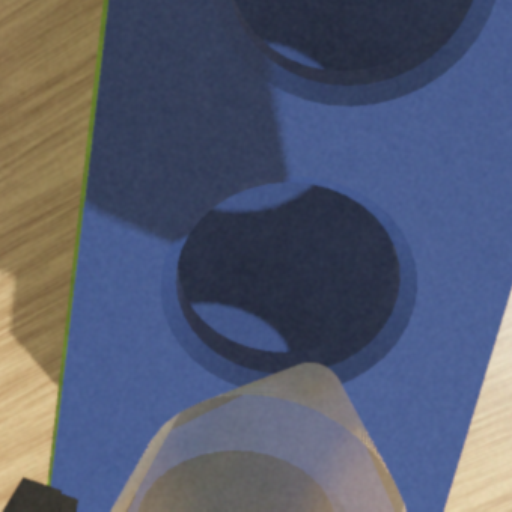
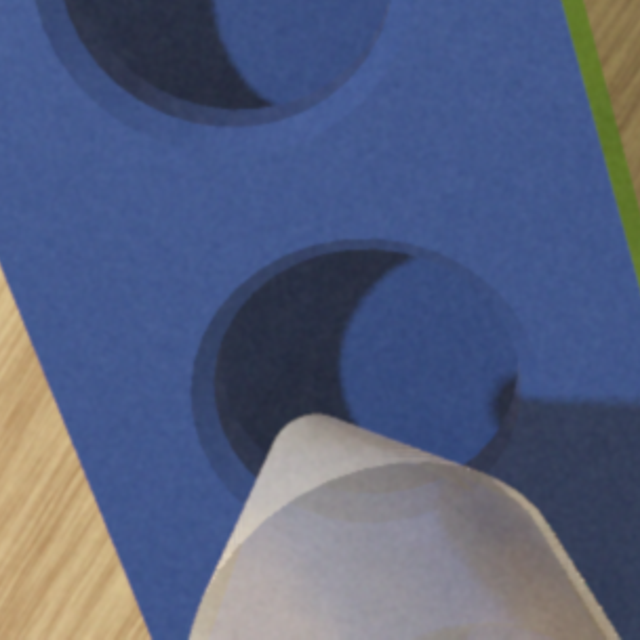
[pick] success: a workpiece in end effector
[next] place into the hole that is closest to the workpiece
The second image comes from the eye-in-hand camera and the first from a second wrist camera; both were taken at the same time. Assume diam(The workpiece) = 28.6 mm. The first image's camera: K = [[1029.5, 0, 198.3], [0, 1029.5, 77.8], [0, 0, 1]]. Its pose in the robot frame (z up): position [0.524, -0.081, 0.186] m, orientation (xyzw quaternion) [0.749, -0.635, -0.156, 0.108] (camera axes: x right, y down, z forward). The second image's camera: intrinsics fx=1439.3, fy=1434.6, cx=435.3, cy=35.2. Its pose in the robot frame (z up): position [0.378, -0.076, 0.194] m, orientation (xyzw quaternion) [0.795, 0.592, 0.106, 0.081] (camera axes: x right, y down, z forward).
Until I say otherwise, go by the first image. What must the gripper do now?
Swing the workpiece's tail end 14° to the right and 9° further from the camera, pivoting on its tip. Shift the workpiece 1.8 mm to the left and 5.1 mm nearer to the camera. Then guide it straight in.
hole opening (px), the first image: [288, 290]
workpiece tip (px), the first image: [313, 388]
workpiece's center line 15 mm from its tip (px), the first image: [289, 459]
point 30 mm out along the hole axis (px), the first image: [304, 444]
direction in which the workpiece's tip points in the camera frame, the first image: [0.28, -0.24, 0.93]
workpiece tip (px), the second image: [311, 450]
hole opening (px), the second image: [366, 400]
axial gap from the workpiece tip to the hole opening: 14.5 mm
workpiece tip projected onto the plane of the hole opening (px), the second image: [323, 369]
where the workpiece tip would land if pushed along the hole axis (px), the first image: [305, 320]
